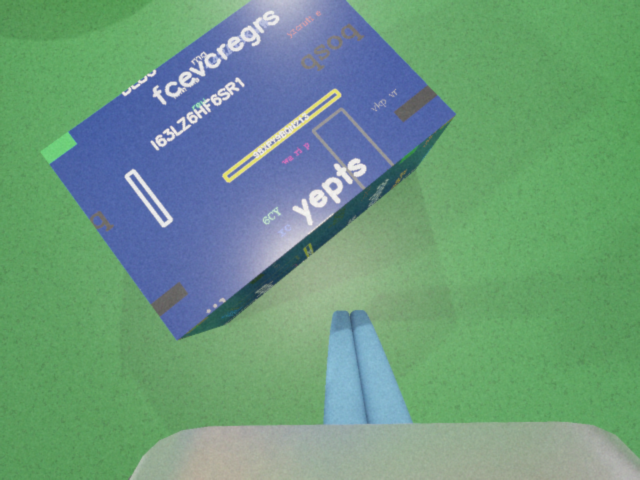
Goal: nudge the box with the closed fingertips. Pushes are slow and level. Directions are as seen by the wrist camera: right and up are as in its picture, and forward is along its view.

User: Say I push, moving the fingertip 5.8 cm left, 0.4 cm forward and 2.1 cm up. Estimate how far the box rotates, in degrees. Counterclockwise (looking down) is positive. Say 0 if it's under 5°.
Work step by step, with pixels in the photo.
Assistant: The push goes from (349, 320) to (216, 269).
In the photo, it goes mostly left.
The center of mass is at (262, 162). Projected to the push's height, it's at (269, 177).
The push's line passes below the center of mass.
Pushing left, below the center of mass, turns it clockwise.
Answer: -22

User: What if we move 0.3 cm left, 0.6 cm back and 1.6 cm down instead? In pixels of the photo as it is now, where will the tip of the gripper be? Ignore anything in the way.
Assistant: (343, 363)

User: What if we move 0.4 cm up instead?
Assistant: (349, 309)
